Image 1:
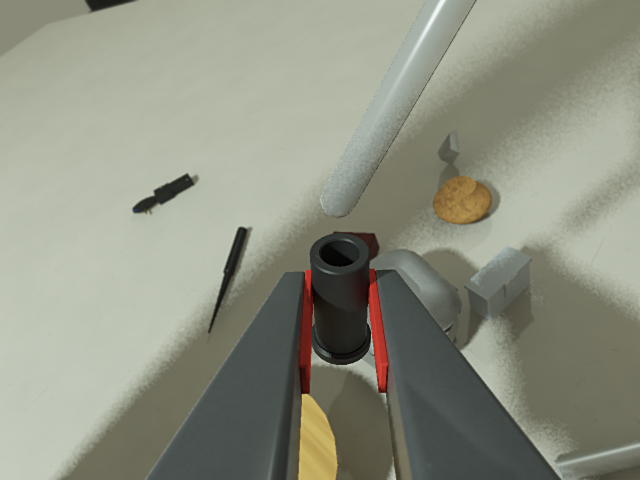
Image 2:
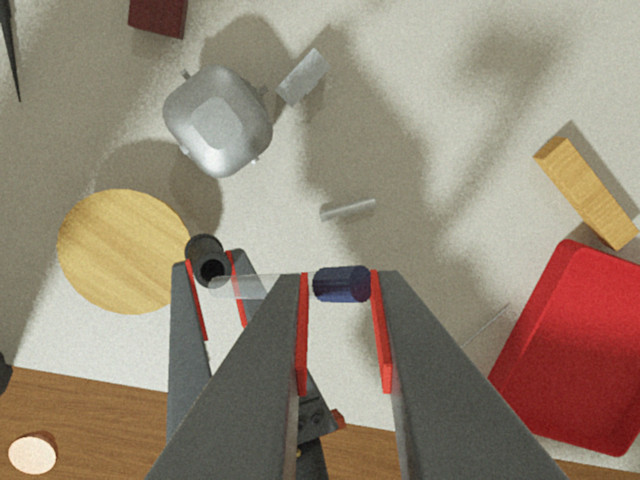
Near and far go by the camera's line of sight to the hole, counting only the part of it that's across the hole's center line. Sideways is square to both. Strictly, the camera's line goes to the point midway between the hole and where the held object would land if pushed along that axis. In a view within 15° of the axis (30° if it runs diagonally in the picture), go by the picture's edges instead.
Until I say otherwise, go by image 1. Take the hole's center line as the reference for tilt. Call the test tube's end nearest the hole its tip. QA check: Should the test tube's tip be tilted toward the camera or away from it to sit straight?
The tip should be tilted 10° away from the camera.
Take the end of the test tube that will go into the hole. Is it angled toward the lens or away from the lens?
Toward the lens
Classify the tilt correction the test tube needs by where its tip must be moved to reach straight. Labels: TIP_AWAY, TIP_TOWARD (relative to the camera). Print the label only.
TIP_AWAY
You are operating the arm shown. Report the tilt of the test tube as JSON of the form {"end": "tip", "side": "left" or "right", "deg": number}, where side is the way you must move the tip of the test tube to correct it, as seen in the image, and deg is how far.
{"end": "tip", "side": "right", "deg": 28}
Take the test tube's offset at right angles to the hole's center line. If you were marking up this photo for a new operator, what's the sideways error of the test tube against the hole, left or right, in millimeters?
Left, 2.1 mm
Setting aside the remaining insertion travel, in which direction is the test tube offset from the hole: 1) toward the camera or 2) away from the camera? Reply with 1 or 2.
1
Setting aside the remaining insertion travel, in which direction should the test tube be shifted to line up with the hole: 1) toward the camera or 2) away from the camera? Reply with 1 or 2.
2
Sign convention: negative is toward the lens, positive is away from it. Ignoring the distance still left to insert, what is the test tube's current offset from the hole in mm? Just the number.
-2.4
